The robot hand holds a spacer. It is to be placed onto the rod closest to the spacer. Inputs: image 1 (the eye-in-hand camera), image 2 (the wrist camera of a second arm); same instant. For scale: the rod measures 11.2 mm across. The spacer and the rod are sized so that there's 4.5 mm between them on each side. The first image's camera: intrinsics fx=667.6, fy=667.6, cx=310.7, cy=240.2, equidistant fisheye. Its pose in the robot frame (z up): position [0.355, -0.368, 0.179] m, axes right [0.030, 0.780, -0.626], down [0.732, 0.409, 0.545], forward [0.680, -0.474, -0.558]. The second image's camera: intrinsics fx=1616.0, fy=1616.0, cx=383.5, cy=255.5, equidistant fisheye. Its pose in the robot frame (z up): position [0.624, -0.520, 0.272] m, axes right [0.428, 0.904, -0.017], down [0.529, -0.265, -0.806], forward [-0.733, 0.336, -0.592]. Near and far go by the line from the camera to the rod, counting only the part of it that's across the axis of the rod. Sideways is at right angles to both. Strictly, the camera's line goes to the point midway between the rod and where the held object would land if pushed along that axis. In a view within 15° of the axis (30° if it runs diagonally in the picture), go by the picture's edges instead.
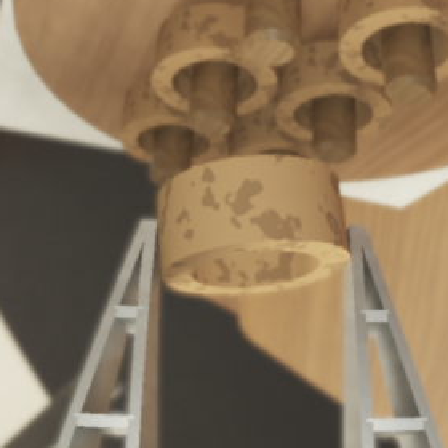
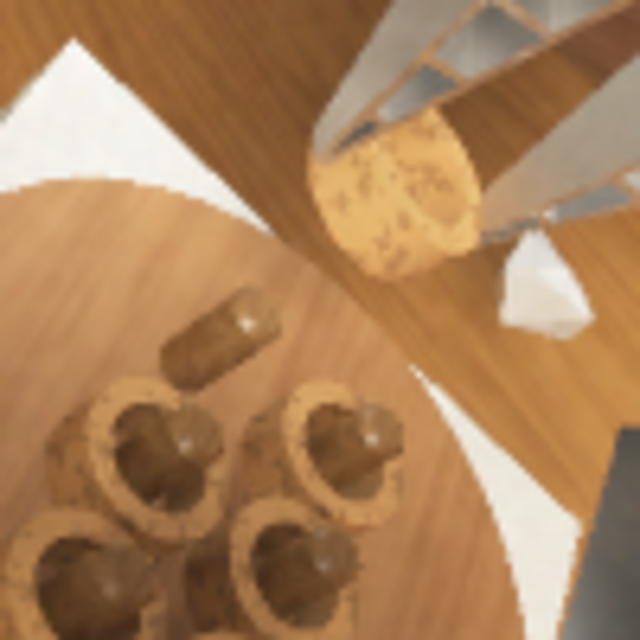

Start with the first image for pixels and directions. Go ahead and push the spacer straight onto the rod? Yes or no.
No. Tilt the spacer's back end 7° left, pivoting on its leading end. Shift the spacer 0.0035 m right and 0.0036 m away from the camera. Then guide it straight on.

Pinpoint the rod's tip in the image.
(272, 53)

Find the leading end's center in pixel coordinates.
(248, 193)

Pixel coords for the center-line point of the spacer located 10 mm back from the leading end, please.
(254, 252)

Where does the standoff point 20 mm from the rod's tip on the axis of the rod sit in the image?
(270, 146)

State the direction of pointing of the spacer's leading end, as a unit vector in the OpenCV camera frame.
[-0.13, -0.95, 0.30]

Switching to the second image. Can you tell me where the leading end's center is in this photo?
(366, 201)

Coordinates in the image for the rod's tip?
(263, 310)

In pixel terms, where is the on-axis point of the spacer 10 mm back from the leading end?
(413, 176)

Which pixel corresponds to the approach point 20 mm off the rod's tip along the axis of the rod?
(339, 257)

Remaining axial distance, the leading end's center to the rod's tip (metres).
0.0307 m

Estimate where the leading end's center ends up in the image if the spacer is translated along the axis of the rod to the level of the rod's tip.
(247, 286)

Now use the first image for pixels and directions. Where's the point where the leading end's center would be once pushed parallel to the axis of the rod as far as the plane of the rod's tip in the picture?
(253, 41)

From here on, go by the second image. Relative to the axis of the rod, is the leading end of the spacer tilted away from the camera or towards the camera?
Towards
